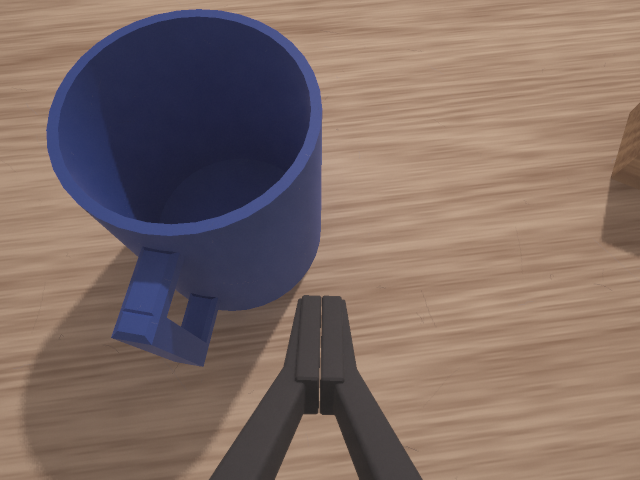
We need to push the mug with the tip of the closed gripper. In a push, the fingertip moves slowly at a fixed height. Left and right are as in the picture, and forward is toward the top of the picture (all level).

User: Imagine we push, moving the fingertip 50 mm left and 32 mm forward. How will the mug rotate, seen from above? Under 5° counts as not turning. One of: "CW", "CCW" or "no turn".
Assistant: CW

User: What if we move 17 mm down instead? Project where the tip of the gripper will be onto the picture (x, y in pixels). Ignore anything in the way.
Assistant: [321, 323]

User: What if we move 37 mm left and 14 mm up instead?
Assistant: [177, 300]

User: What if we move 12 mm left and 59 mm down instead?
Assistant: [291, 343]

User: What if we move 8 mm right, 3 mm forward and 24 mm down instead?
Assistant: [345, 319]

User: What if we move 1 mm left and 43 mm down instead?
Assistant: [318, 336]

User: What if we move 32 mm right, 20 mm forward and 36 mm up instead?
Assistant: [461, 190]
